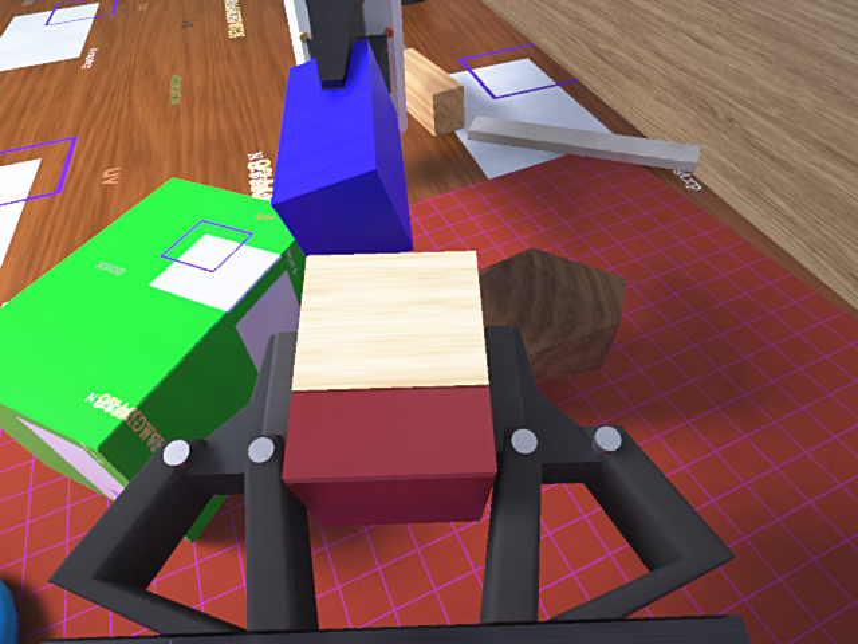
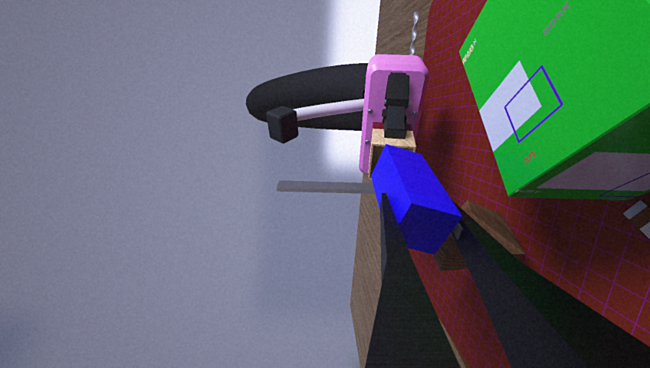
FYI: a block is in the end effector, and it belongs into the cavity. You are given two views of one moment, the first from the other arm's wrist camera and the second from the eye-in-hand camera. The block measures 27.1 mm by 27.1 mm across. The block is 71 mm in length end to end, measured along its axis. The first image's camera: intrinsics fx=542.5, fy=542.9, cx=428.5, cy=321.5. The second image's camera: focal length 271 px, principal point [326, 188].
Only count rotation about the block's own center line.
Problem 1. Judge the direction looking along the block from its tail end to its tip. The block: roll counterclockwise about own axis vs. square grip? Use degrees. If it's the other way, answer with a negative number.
-17
